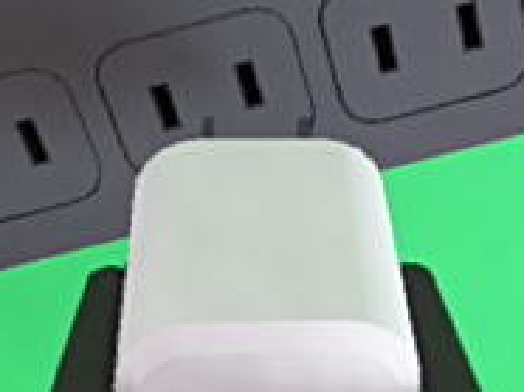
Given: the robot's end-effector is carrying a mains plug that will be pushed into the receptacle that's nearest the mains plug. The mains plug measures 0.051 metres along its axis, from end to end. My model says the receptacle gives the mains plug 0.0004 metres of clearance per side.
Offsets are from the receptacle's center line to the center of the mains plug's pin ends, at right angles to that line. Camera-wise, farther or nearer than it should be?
Nearer

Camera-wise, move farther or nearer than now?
Farther

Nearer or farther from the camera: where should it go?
farther

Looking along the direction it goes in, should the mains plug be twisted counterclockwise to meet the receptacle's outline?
Yes.

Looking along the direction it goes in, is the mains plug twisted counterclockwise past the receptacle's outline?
No.

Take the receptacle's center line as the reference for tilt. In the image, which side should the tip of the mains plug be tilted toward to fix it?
Left

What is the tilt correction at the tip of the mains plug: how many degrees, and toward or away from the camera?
4° away from the camera

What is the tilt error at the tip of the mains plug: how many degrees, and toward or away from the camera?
4° toward the camera

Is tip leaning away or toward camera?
toward

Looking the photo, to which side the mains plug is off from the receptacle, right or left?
Right
